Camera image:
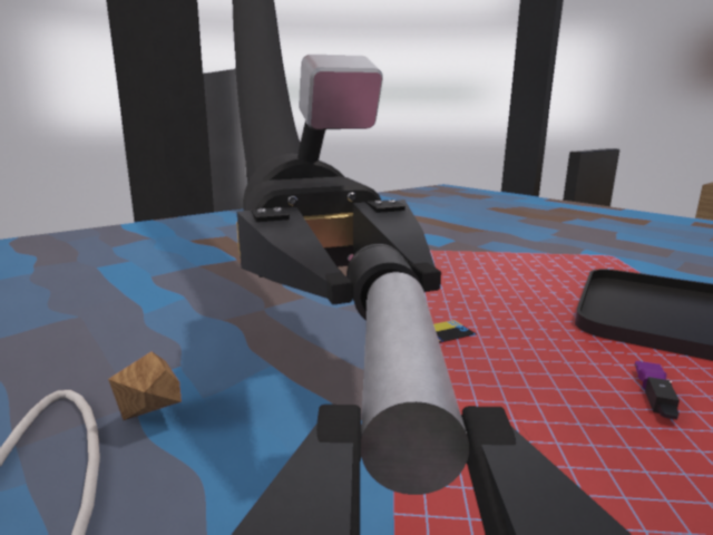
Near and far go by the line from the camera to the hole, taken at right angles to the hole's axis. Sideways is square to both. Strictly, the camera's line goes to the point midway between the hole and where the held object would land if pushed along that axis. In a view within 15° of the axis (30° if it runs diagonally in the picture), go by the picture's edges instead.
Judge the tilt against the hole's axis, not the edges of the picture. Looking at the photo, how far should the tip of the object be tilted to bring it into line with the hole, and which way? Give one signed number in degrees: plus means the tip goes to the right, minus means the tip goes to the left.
-7.1°
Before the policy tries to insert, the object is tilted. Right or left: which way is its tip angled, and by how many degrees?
Right, 7.1 degrees
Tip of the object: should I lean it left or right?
Left.
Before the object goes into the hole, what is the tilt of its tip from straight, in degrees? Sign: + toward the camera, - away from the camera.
-7.1°
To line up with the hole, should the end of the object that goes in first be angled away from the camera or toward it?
toward
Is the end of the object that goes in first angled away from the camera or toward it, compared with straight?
away
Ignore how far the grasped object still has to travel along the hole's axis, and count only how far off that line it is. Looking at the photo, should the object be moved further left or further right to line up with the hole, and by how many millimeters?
Further left, 2 mm
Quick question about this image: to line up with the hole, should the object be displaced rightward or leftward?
It should be displaced leftward.
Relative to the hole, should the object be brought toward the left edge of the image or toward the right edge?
It should be brought toward the left edge.
